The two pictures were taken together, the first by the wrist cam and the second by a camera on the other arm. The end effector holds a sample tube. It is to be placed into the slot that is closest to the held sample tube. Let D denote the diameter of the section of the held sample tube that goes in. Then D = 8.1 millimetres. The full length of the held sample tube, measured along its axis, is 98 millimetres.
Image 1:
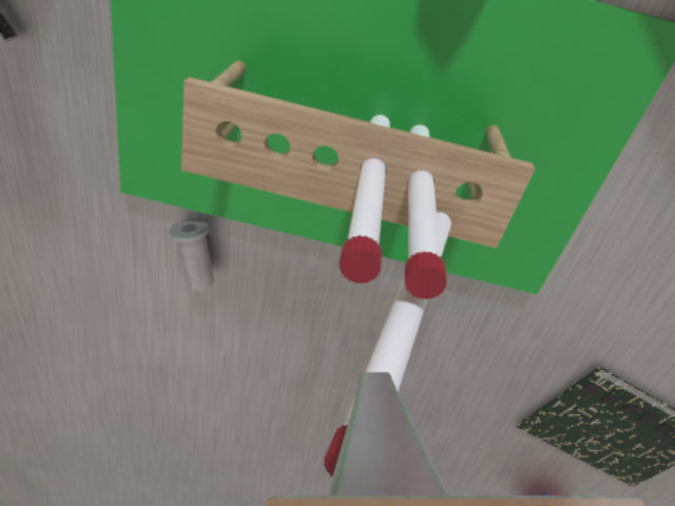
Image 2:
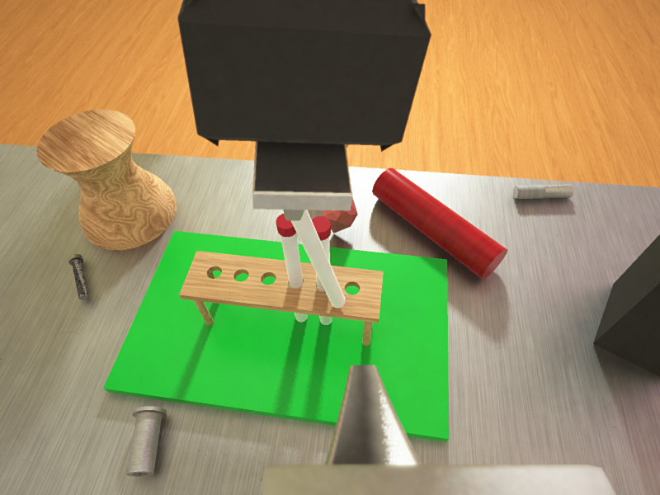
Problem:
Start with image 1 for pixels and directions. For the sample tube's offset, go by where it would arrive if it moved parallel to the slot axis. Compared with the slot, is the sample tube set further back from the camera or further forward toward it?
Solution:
Further back
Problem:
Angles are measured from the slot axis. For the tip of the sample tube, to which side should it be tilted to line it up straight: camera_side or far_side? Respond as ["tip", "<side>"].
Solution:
["tip", "camera_side"]
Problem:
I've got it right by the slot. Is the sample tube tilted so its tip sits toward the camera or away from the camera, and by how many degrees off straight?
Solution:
Tip away from the camera, 5°
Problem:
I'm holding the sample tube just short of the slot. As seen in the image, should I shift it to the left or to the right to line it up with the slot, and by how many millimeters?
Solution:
To the right, 10.8 mm
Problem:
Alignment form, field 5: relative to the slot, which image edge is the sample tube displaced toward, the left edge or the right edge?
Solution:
Left edge
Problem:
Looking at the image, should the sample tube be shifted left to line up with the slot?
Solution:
No
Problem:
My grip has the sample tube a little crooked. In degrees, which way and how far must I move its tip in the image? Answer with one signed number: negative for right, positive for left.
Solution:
12°
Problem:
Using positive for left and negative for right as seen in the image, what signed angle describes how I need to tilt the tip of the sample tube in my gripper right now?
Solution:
12°
